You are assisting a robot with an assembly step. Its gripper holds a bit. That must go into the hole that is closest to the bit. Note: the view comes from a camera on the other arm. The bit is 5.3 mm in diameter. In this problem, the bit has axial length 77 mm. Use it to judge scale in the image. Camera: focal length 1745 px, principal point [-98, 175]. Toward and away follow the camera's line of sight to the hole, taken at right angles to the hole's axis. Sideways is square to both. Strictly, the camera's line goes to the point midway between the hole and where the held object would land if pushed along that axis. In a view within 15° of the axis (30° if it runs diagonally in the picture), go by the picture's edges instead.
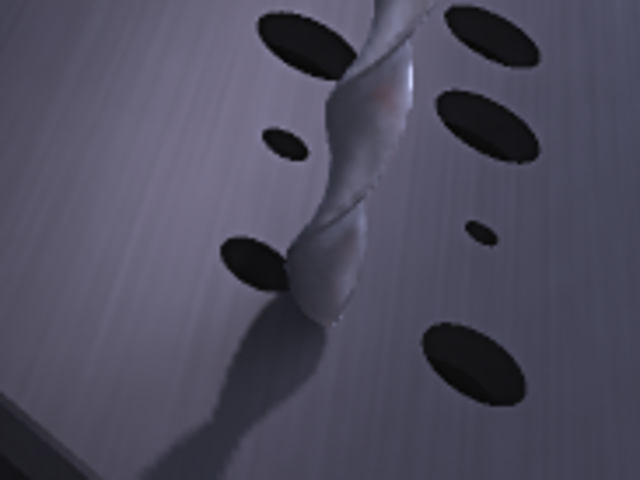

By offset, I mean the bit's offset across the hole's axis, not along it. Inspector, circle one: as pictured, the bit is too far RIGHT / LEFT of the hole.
Right
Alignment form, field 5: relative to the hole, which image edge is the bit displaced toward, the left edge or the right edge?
Right edge
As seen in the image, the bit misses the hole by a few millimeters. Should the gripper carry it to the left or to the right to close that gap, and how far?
To the left, 5 mm
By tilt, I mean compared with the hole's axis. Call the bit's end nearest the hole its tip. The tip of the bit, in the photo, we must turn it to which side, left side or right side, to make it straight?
left
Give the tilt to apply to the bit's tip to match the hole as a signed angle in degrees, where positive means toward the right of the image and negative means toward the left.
-11.9°
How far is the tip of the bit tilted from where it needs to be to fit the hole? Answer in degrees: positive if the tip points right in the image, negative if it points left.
+11.9°
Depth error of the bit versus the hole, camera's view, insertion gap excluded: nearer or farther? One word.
nearer
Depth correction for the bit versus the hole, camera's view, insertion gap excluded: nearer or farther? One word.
farther
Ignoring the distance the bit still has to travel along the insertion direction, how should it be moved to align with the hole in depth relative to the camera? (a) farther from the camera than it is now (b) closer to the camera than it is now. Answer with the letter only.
a
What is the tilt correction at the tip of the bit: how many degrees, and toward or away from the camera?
8.9° toward the camera
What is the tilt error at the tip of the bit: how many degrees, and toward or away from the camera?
8.9° away from the camera
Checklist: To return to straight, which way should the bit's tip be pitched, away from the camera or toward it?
The tip should be pitched 8.9° toward the camera.
